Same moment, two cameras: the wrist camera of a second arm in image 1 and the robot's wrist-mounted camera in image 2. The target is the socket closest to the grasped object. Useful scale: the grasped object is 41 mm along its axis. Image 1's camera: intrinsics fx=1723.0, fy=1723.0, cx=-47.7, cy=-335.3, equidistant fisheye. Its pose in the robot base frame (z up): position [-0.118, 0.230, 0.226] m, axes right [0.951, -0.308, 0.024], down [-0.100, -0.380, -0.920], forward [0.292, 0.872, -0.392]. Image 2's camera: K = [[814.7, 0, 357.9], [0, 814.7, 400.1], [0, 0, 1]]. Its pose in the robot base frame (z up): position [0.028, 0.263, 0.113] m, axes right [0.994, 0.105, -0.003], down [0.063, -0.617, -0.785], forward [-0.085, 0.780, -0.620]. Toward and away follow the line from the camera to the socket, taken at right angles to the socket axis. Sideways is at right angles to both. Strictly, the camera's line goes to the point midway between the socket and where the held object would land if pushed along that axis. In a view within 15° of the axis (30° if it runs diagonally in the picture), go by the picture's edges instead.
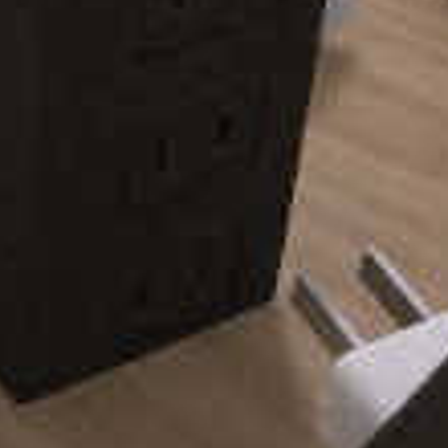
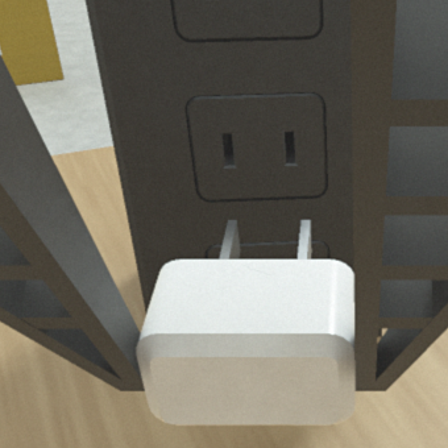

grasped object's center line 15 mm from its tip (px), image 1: (385, 338)

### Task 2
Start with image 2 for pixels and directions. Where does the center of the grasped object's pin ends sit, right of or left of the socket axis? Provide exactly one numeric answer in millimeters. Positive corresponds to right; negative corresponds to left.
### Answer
2.3

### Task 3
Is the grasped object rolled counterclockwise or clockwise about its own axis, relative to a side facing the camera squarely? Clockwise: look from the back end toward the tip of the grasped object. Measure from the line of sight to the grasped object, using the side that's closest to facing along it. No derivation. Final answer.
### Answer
counterclockwise
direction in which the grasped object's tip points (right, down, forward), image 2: [0.00, -0.68, 0.73]

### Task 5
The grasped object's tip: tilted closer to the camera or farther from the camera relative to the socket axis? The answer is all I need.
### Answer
closer

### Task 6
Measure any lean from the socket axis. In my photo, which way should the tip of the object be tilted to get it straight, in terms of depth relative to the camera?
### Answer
Away from the camera
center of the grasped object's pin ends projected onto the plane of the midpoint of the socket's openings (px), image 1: (202, 153)
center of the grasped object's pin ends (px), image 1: (330, 271)

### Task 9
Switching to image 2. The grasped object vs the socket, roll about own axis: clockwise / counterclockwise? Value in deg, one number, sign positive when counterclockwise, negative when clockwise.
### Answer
0
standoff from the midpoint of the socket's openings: 33.6 mm

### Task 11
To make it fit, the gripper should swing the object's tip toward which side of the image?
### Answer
Left

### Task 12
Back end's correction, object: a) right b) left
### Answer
a
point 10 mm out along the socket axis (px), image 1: (230, 178)

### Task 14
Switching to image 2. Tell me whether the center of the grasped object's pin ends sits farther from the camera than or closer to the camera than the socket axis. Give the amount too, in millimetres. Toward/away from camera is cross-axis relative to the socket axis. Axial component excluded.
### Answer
2.4 mm farther
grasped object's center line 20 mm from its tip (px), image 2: (260, 302)
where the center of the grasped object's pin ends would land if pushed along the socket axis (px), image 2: (270, 161)
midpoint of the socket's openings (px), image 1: (193, 145)
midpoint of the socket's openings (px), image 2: (259, 149)
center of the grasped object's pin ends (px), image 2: (270, 234)

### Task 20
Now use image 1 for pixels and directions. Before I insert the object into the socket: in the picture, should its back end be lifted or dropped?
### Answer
Lifted

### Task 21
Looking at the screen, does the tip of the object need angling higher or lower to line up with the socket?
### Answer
Lower
